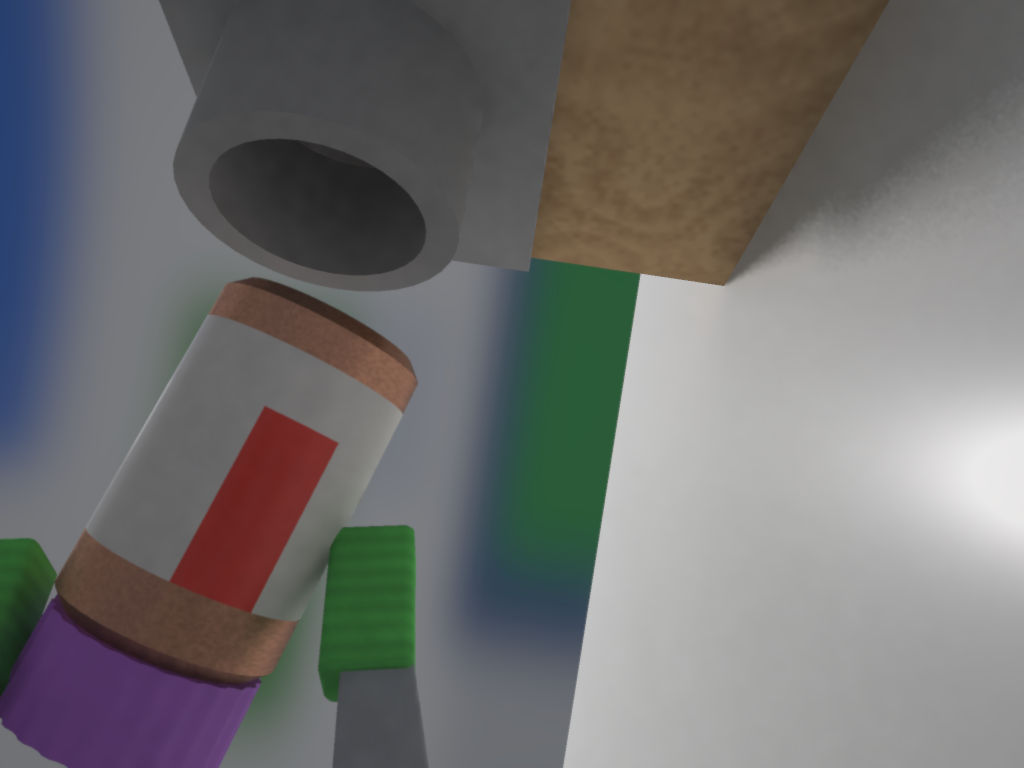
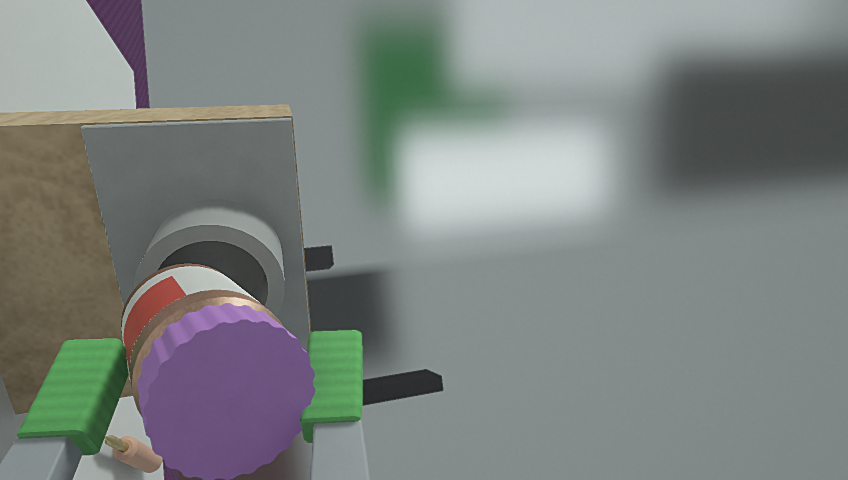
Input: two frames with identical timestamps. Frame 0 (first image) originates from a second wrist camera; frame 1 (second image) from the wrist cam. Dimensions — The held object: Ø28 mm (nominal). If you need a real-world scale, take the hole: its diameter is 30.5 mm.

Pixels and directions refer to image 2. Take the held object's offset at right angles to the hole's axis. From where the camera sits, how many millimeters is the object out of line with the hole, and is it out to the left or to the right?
5 mm, to the left
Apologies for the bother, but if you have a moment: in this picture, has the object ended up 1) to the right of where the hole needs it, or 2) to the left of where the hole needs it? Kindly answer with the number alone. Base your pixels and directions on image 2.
2
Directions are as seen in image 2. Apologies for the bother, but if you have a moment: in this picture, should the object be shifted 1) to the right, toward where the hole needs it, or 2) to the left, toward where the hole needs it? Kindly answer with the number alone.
1
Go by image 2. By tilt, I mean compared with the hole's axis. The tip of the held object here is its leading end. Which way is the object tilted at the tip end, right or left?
Left
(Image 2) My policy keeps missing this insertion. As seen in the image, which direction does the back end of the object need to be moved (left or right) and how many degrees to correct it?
Left, 12 degrees
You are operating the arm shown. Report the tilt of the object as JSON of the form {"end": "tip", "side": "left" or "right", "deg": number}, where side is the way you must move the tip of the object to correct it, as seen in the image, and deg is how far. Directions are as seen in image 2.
{"end": "tip", "side": "right", "deg": 12}
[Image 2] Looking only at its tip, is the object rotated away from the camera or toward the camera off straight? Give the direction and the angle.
Away from the camera, 17°
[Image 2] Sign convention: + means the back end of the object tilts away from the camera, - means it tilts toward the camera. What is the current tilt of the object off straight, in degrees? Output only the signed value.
-17
